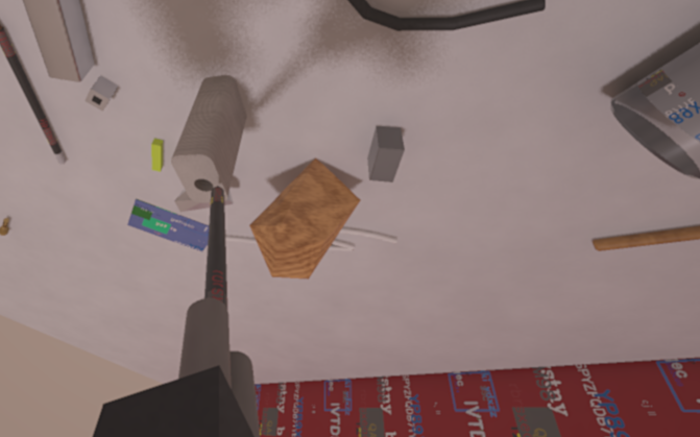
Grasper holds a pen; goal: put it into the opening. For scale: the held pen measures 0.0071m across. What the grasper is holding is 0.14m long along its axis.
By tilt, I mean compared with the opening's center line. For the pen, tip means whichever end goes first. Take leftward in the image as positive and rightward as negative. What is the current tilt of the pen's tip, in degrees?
4°

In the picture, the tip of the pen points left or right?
left

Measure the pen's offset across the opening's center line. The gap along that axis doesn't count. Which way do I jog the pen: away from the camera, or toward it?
away

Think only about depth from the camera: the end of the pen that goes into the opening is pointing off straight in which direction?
Away from the camera

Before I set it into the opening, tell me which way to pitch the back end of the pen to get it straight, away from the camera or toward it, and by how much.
Away from the camera by 33°

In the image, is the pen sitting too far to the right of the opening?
Yes

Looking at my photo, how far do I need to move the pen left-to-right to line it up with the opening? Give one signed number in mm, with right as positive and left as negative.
-7.6 mm
